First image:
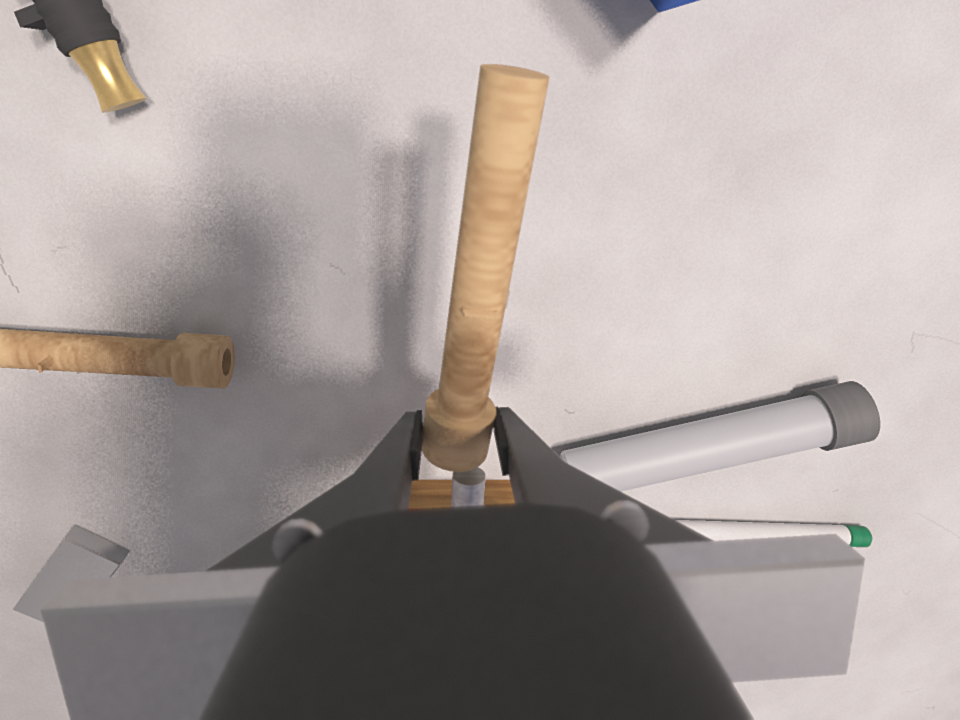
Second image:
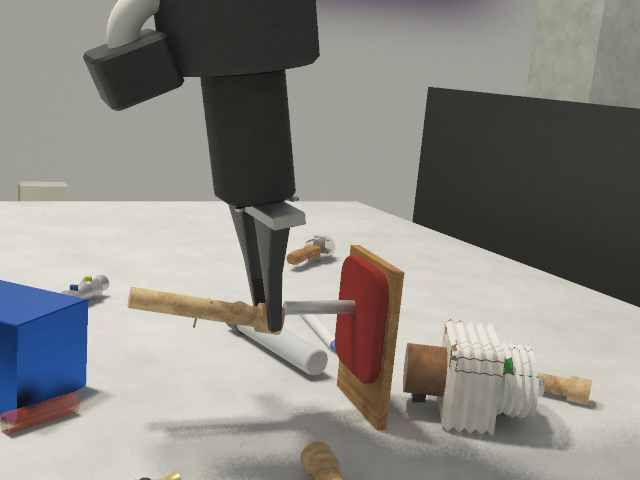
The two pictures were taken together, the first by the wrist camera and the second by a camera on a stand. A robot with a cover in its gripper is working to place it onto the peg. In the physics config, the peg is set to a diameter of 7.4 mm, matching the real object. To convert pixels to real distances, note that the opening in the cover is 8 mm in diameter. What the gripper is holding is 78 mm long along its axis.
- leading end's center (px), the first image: [454, 448]
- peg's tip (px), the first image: [469, 475]
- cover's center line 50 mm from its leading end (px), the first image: [487, 243]
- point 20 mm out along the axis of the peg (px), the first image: [473, 395]
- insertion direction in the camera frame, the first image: [-0.06, 0.90, 0.43]
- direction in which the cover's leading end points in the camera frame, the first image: [-0.14, 0.82, 0.56]
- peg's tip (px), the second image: [285, 308]
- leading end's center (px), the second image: [280, 320]
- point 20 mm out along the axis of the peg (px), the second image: [248, 309]
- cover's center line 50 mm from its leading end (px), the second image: [185, 306]
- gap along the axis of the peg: 0.0031 m
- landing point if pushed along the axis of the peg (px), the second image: [285, 320]
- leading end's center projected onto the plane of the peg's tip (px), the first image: [454, 459]
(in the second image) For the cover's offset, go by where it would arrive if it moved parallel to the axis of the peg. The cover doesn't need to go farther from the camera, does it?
Yes, it does.
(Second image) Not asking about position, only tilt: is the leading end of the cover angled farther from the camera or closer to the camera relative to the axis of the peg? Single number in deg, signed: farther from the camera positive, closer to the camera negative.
-1
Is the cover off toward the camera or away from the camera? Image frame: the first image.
away from the camera
